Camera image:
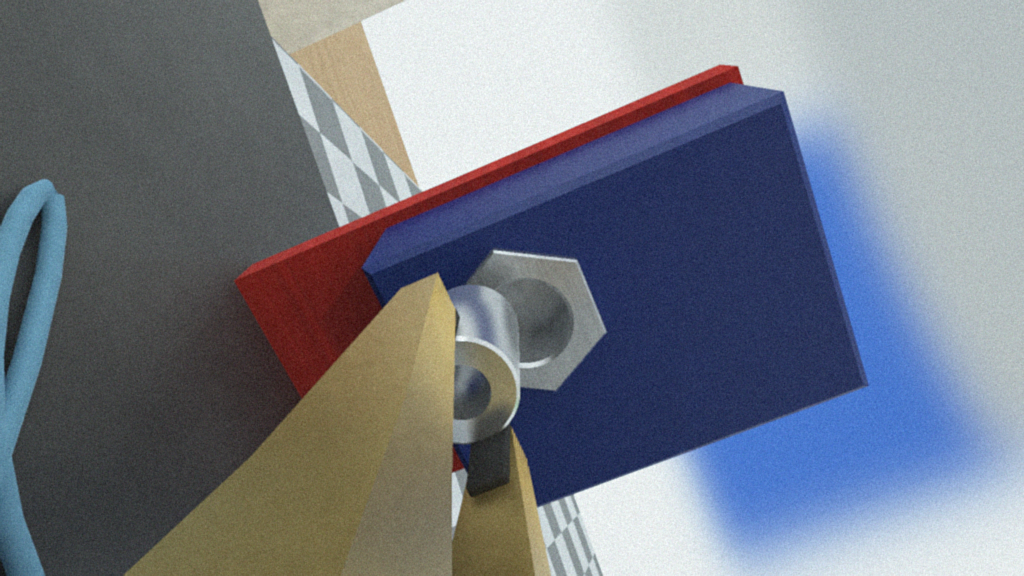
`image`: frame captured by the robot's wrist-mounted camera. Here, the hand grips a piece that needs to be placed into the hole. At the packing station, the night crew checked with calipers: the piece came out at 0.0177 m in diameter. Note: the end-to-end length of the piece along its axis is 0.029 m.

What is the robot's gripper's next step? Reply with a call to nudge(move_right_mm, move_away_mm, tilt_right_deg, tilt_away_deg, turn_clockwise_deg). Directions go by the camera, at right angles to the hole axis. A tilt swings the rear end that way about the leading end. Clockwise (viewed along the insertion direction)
nudge(10.5, 2.5, 1, 3, 0)
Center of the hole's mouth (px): [525, 324]
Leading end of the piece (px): [471, 329]
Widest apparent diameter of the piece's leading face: 93 px
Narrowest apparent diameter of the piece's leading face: 88 px
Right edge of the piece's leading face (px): [518, 329]
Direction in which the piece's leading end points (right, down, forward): [0.00, -0.27, 0.96]
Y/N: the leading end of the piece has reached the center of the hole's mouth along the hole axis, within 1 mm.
No
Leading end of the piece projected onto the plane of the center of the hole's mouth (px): [473, 312]
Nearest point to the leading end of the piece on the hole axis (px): [527, 341]
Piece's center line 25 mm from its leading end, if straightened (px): [465, 389]
